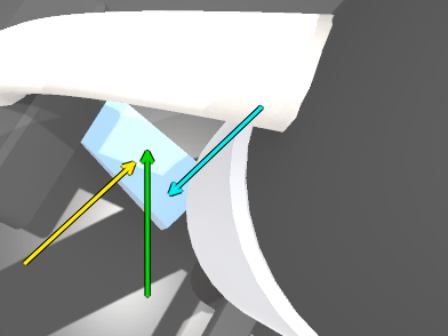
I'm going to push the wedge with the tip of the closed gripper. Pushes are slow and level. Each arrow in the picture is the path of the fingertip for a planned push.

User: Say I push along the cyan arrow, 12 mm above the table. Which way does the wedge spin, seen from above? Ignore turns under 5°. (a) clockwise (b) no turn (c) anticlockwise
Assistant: a
